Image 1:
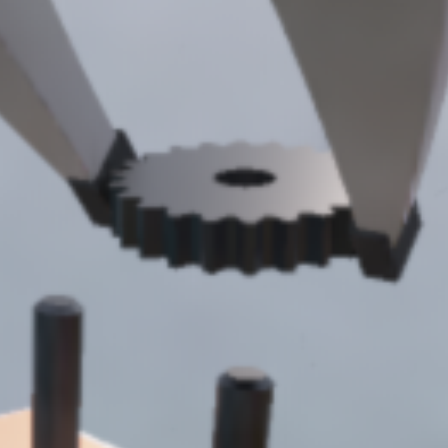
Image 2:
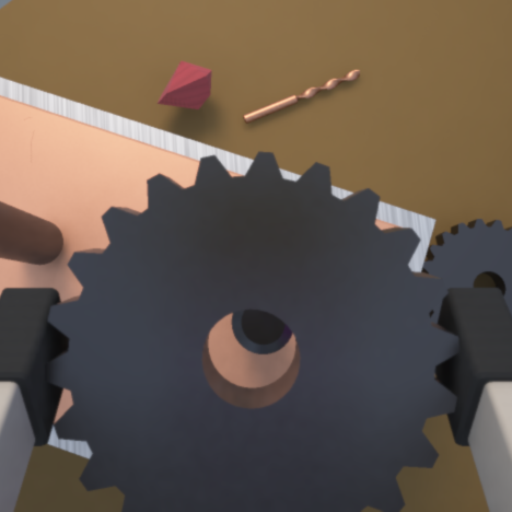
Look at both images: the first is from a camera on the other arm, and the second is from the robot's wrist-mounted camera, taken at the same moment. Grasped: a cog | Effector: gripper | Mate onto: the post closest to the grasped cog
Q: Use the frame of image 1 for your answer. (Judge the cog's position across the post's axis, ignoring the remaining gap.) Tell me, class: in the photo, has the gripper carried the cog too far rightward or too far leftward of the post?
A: It has carried it too far leftward.
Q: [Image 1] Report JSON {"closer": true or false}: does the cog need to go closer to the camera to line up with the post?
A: {"closer": false}
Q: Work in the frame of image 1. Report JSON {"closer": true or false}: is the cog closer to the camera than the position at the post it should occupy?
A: {"closer": true}
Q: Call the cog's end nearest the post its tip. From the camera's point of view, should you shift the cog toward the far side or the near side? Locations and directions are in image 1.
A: The far side
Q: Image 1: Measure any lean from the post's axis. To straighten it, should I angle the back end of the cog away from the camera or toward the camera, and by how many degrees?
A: Away from the camera, 6 degrees
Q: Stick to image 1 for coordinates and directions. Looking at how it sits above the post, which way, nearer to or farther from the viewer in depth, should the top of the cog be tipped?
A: Away from the viewer
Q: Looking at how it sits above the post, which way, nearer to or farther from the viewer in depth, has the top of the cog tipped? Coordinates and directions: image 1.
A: Toward the viewer
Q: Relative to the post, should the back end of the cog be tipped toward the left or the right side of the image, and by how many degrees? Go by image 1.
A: Toward the right side, 4 degrees
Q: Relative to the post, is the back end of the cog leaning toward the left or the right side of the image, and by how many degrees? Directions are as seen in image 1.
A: Toward the left side, 4 degrees
